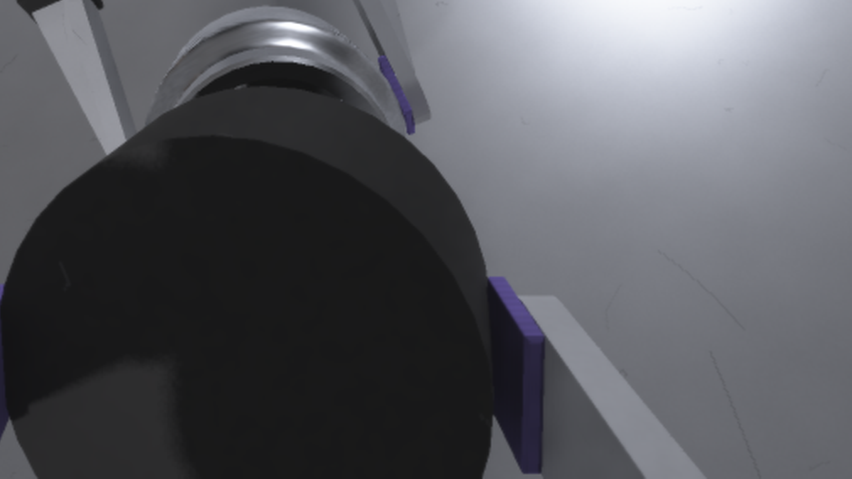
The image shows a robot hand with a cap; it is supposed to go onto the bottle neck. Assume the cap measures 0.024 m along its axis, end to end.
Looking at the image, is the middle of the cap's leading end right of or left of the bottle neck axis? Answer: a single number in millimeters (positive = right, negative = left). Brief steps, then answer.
Leading end at [273, 288], bottle neck at [278, 178]
Gap along the axis ≈ 61.9 mm
Pushed straight on, it lands at [263, 170]
Its miss has a component of 14.5 px left
Scale that way ≈ 5.32 px/mm
Offset = 14.5 / 5.32 = 2.7 mm
=> -2.7

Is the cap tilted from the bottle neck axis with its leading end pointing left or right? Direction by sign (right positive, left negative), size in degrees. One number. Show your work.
Leading end at [273, 288]
20 mm back along its center line: [235, 365]
If it were straight, that would be at [279, 357]
The difference has a component of 43.9 px left
At about 9.62 px/mm, that's 43.9 / 9.62 = 4.6 mm
Its rear end leans asin(4.6 / 20) = 13° that way, so its leading end points right
=> 13

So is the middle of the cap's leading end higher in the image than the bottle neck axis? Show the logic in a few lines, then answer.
Leading end at [273, 288], bottle neck at [278, 178]
Gap along the axis ≈ 61.9 mm
Pushed straight on, it lands at [263, 170]
Its miss has a component of 7.3 px up in the image
Scale that way ≈ 5.21 px/mm
Offset = 7.3 / 5.21 = 1.4 mm
=> yes

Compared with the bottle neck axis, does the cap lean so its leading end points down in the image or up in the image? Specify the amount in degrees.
4° up
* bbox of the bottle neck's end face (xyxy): [160, 61, 397, 293]
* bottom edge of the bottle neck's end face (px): [277, 293]
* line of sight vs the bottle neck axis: 14°
